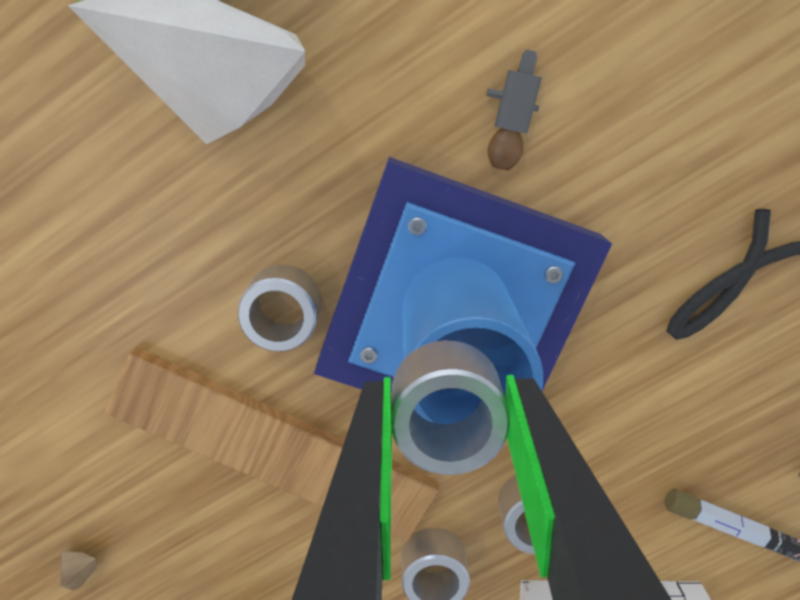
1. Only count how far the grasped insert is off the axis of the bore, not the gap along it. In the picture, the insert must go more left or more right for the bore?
More right

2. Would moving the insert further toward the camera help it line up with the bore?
No
